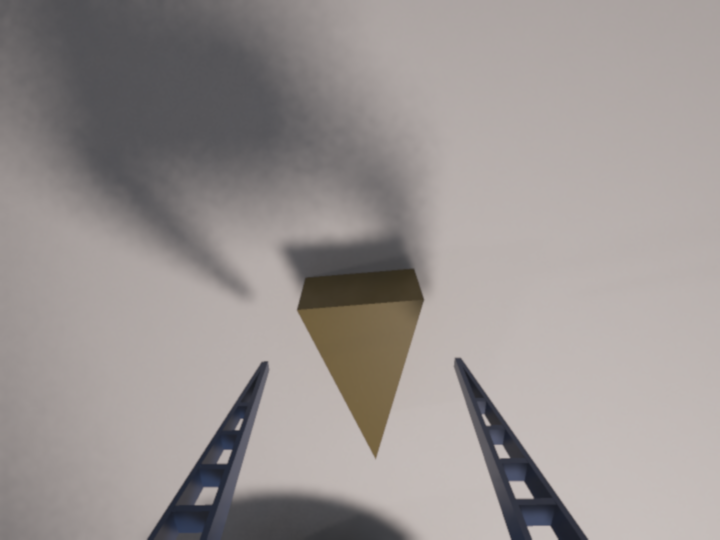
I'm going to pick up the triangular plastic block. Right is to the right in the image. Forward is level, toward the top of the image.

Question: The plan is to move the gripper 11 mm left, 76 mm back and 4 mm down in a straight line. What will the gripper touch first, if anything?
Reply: Nothing
